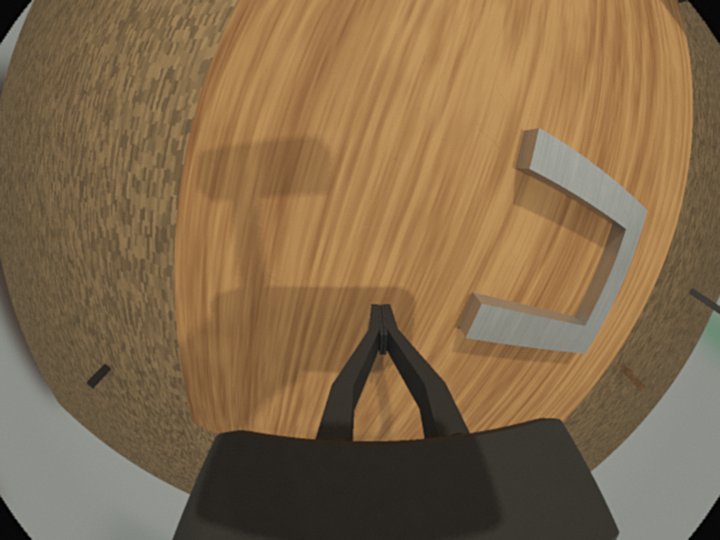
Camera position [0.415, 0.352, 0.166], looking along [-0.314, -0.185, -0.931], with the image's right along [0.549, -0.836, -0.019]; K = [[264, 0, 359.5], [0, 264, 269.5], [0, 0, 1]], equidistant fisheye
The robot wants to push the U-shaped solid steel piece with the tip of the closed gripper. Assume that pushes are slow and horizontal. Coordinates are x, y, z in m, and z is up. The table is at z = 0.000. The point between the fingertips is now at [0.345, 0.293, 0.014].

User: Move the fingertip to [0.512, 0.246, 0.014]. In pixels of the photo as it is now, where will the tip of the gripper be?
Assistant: [569, 161]

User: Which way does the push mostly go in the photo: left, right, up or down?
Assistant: right

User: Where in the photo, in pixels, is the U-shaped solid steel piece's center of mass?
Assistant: [582, 266]

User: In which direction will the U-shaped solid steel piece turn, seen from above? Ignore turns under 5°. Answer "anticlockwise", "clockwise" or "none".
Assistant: clockwise
